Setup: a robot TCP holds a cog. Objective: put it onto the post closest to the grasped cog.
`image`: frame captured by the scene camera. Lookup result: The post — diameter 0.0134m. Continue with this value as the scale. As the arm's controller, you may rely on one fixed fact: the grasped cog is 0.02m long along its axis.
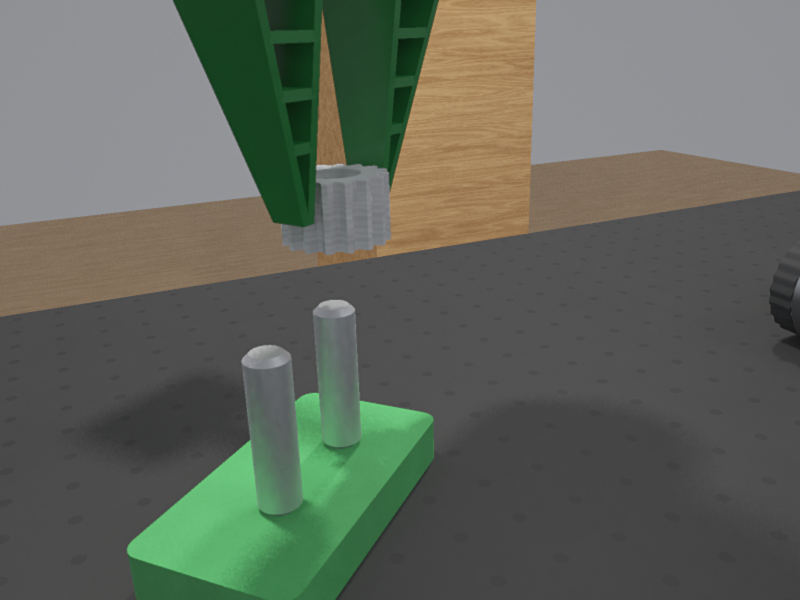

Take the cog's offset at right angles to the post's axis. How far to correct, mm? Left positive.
2.2 mm
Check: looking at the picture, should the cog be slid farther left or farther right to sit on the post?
Farther left
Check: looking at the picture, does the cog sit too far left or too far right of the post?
Too far right
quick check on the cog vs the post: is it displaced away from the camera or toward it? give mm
toward the camera, 2.0 mm
